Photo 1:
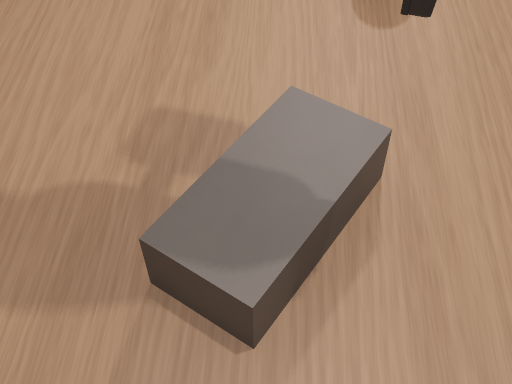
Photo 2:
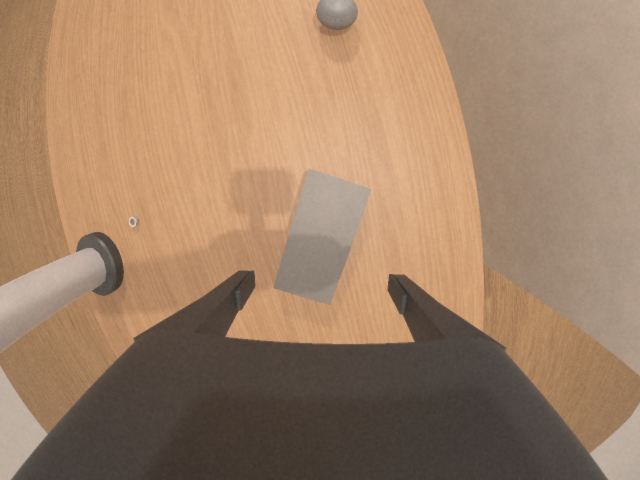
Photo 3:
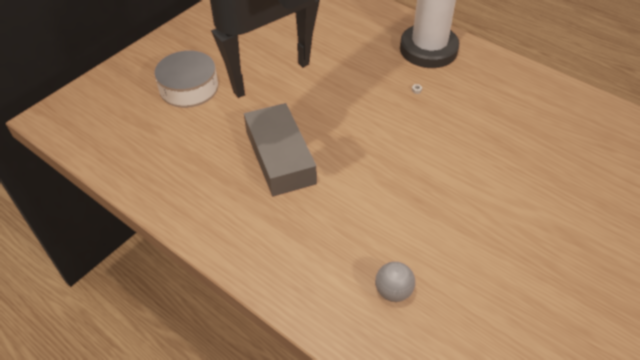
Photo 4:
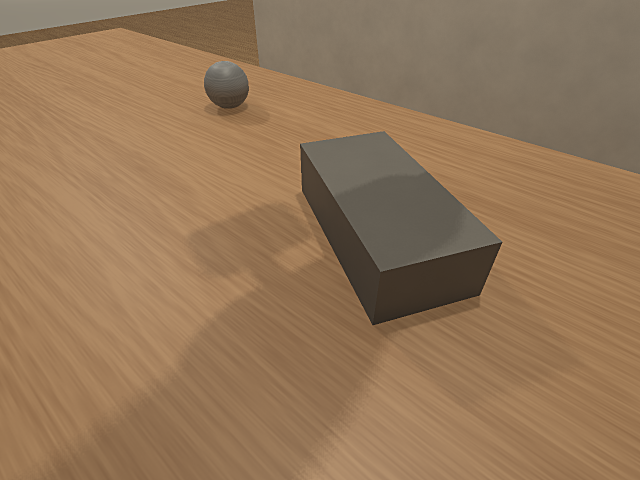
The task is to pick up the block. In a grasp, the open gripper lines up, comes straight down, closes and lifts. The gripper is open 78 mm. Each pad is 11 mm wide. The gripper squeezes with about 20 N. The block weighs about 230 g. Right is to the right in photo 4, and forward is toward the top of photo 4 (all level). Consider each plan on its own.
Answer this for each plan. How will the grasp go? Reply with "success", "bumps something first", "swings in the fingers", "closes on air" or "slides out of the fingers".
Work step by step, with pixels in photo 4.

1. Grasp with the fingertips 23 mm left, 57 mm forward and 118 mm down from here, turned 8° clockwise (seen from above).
Open fingertips: (286, 176) and (384, 151)
Their height above the table: 16 mm
Way in: clear.
The fingers overlap it by 20 mm from their tips.
They meet a corner or a slope.
That's too steep for friction to hold.
Answer: slides out of the fingers

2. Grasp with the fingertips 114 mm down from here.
Open fingertips: (326, 230) and (430, 185)
Their height above the table: 20 mm
Way in: clear.
The fingers overlap it by 16 mm from their tips.
Width at the pads: 64 mm
Once gripped, the pads press on it about 15° from head-on.
Weight: about 230 g
Center of mass: (379, 210), 1 mm horizontally from the middle of where it's gripped
The pads can hold that.
Answer: success

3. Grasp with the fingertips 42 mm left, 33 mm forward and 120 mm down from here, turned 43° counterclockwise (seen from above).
Open fingertips: (293, 219) and (323, 155)
Their height above the table: 14 mm
Way in: clear.
The fingers overlap it by 22 mm from their tips.
They meet a corner or a slope.
That's too steep for friction to hold.
Answer: slides out of the fingers

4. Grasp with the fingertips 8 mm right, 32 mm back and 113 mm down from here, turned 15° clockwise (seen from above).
Open fingertips: (333, 259) and (470, 224)
Their height above the table: 21 mm
Way in: clear.
The fingers overlap it by 15 mm from their tips.
Width at the pads: 58 mm
Once gripped, the pads press on it head-on.
Weight: about 230 g
Center of mass: (379, 210), 31 mm horizontally from the middle of where it's gripped
The pads can hold that.
Answer: success

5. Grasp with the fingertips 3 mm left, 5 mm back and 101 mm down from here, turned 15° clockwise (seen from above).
Open fingertips: (311, 206) and (441, 179)
Their height above the table: 33 mm
Way in: clear.
The fingers overlap it by 3 mm from their tips.
Width at the pads: 58 mm
Once gripped, the pads press on it head-on.
Weight: about 230 g
Center of mass: (379, 210), 3 mm horizontally from the middle of where it's gripped
The pads can hold that.
Answer: success

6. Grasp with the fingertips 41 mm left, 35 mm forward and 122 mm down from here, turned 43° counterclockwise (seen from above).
Open fingertips: (296, 220) and (325, 157)
Their height above the table: 12 mm
Way in: clear.
The fingers overlap it by 24 mm from their tips.
They meet a corner or a slope.
That's too steep for friction to hold.
Answer: slides out of the fingers

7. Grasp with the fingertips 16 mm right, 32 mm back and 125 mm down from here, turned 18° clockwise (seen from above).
Open fingertips: (347, 273) and (482, 243)
Their height above the table: 9 mm
Way in: clear.
The fingers overlap it by 26 mm from their tips.
Width at the pads: 59 mm
Once gripped, the pads press on it about 5° from head-on.
Weight: about 230 g
Center of mass: (379, 210), 34 mm horizontally from the middle of where it's gripped
The pads can hold that.
Answer: success

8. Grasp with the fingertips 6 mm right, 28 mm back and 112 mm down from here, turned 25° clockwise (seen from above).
Open fingertips: (326, 244) and (473, 227)
Their height above the table: 21 mm
Way in: clear.
The fingers overlap it by 14 mm from their tips.
Width at the pads: 60 mm
Once gripped, the pads press on it about 10° from head-on.
Weight: about 230 g
Center of mass: (379, 210), 28 mm horizontally from the middle of where it's gripped
The pads can hold that.
Answer: success
